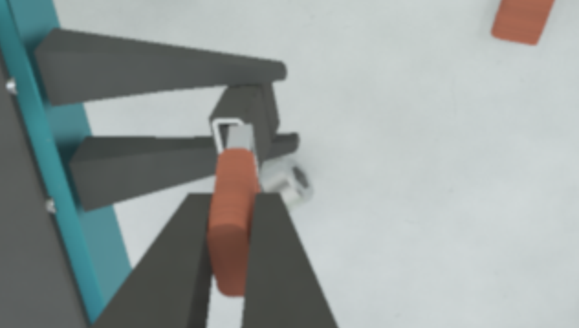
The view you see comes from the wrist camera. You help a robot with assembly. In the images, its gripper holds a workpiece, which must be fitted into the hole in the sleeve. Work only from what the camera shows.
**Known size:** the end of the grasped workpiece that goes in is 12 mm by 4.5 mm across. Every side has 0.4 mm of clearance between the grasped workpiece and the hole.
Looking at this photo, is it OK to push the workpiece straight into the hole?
Not yet. Swing the workpiece's rear end 10° left and 7° farther from the camera, pivoting on its leading end. Turn it 3° counterclockwise, as seen from its rear end. Move the workpiece 2.3 mm left and 8.7 mm farther from the camera. Then push it straight in.
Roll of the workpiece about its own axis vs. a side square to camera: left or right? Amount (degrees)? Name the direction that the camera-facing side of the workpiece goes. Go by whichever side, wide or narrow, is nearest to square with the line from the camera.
13° left
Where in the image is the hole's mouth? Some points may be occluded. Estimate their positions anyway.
[233, 147]
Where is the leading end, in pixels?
[244, 149]
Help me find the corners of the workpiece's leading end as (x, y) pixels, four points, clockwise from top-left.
[229, 125], [251, 123], [258, 172], [237, 174]
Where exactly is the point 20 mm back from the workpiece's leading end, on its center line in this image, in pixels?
[237, 205]
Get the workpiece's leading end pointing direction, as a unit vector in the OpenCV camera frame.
[0.12, -0.45, 0.88]
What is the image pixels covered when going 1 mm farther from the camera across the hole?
3.6
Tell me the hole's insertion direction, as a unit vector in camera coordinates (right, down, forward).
[0.32, -0.48, 0.82]
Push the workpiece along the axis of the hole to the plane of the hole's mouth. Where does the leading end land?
[256, 123]
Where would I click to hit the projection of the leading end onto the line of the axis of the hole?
[219, 173]
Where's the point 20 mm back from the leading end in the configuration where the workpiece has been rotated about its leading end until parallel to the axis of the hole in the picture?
[216, 206]
